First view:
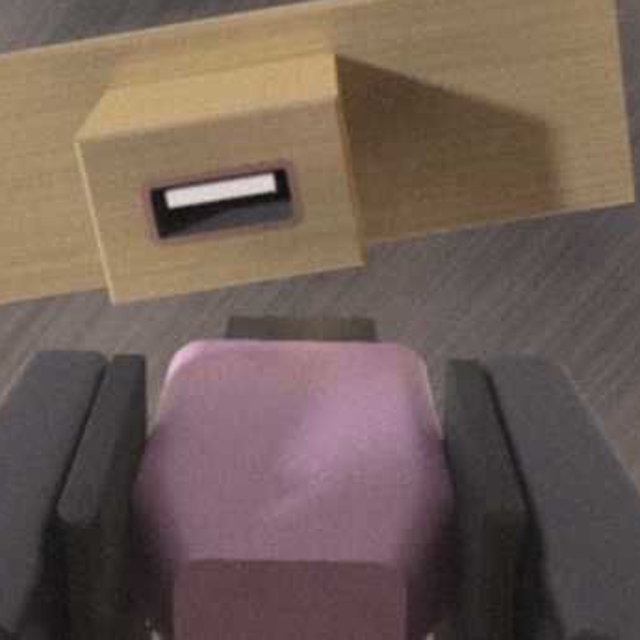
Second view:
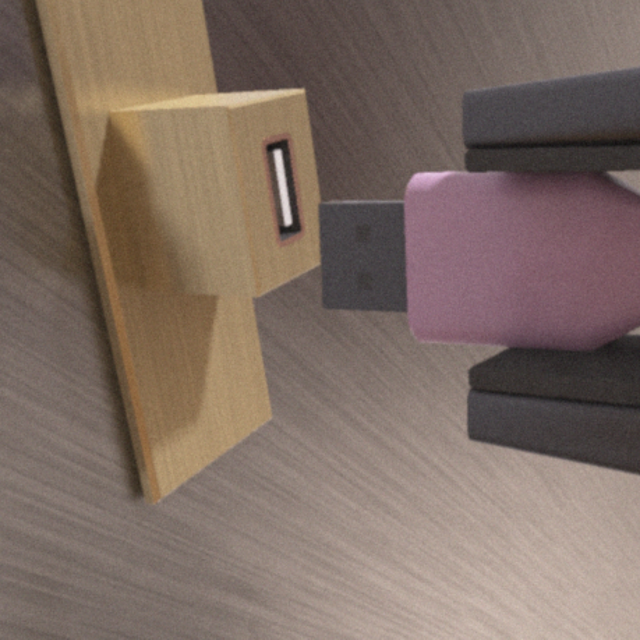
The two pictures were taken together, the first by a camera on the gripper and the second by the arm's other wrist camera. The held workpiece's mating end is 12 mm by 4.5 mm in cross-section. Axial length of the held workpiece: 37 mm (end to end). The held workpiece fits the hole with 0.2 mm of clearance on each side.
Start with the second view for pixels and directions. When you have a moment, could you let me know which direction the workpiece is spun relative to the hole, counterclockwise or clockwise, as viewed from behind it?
Clockwise
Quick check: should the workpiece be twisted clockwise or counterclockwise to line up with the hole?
counterclockwise
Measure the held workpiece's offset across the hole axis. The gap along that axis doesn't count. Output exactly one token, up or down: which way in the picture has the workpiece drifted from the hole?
down
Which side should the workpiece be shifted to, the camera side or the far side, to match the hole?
The far side, 7.2 mm.
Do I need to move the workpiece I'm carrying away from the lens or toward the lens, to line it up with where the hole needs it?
I need to move it away from the lens.
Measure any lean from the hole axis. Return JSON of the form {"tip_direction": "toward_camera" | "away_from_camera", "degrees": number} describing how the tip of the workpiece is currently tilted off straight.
{"tip_direction": "toward_camera", "degrees": 3}
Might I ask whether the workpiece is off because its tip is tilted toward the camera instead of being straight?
Yes
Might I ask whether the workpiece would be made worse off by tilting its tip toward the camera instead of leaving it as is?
Yes
